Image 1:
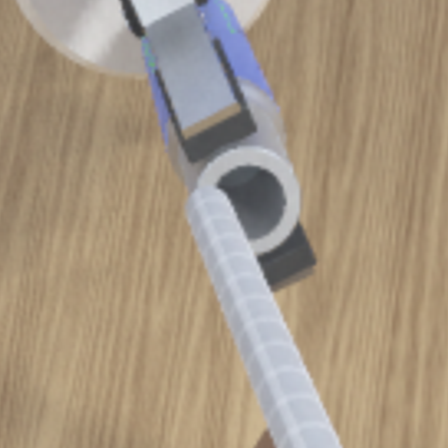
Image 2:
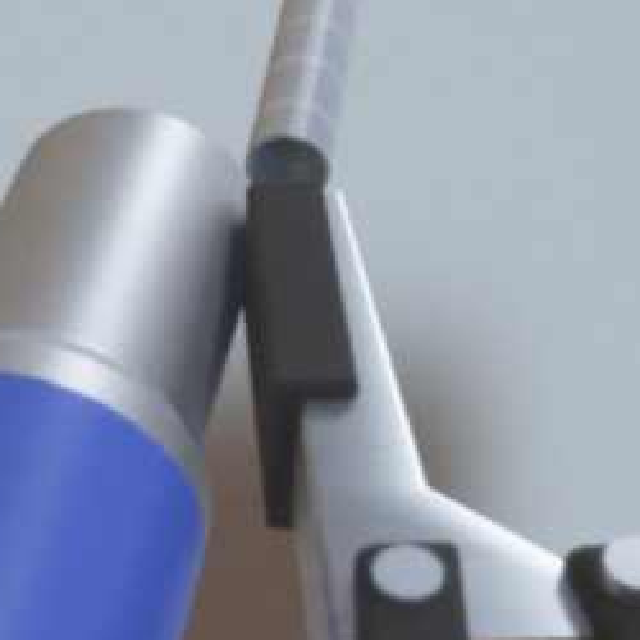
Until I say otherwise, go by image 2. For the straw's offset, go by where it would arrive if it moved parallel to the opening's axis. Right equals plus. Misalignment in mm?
12.1 mm

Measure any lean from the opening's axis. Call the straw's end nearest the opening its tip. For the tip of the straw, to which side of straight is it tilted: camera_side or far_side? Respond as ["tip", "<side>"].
["tip", "far_side"]

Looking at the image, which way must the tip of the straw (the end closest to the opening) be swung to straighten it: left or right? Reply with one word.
left

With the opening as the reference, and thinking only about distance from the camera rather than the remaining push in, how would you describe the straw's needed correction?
Closer to the camera
